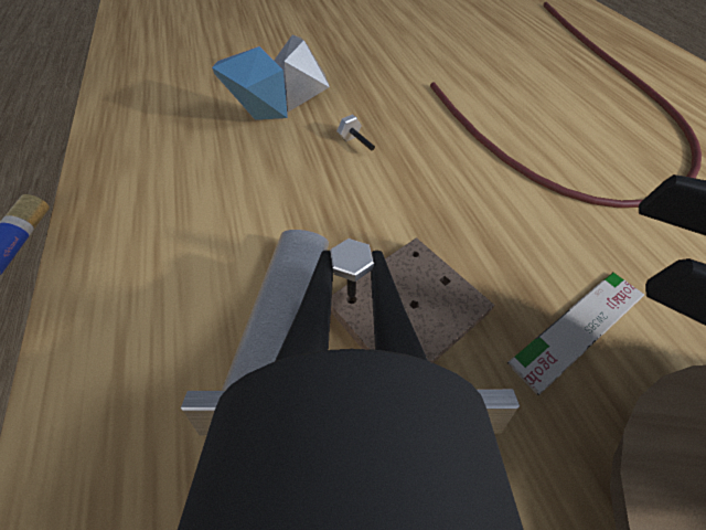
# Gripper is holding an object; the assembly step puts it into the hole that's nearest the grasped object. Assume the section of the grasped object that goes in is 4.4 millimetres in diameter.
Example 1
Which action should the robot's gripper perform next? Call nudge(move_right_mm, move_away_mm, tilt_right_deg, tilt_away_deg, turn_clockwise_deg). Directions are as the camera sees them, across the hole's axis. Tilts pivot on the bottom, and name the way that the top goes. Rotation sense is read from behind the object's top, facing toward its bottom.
nudge(0.0, 0.0, 0, 0, 0)
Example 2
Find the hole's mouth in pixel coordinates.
(351,299)
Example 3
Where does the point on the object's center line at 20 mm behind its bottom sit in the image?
(351,271)
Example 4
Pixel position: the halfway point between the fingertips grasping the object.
(351,261)
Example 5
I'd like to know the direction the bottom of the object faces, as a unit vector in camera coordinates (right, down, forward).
[-0.02, 0.56, 0.83]
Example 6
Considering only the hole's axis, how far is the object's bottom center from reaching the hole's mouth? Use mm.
5.9 mm
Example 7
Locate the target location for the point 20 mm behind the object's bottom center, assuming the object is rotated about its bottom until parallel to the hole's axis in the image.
(351,271)
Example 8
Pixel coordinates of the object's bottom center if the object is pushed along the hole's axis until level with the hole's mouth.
(351,299)
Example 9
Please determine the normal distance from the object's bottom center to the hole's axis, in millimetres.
0.0 mm
